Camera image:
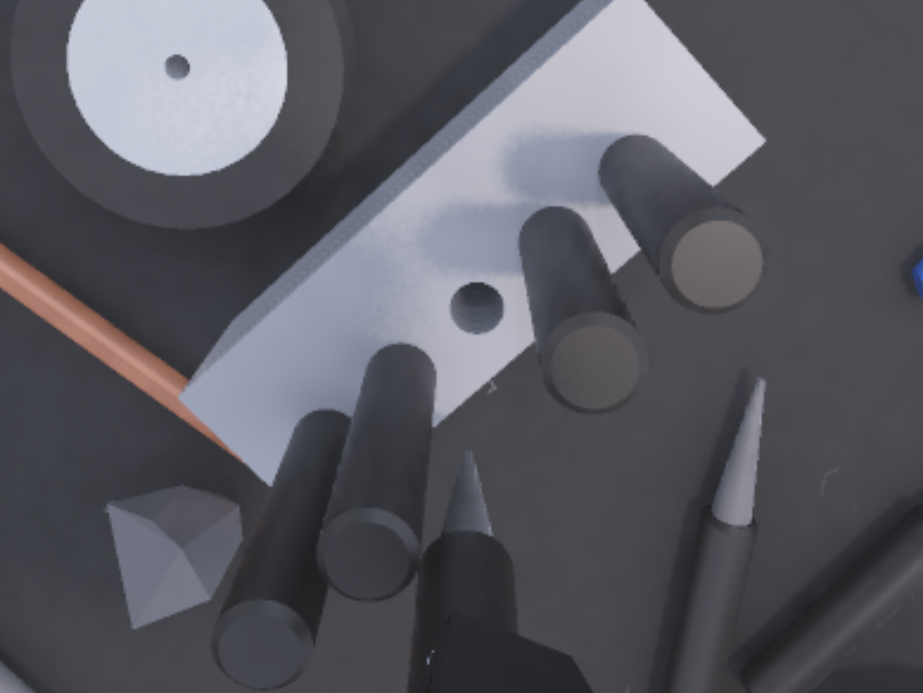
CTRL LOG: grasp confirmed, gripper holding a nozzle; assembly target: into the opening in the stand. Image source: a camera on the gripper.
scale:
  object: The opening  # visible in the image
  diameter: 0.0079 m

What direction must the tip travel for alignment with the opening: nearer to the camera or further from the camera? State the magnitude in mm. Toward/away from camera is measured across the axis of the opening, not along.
16.9 mm nearer
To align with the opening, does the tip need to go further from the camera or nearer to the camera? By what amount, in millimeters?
16.9 mm nearer
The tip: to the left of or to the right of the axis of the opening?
Left
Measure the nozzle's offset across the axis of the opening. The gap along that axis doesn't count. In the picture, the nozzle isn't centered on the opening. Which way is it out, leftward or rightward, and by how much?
Leftward, 1.3 mm
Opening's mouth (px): (477, 308)
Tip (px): (467, 455)
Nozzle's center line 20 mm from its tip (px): (466, 535)
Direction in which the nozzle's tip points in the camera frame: [0.00, -0.20, 0.98]
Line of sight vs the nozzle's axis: 26.5°
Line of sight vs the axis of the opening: 18.4°
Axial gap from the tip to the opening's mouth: 12.0 mm
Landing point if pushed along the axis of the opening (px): (468, 418)
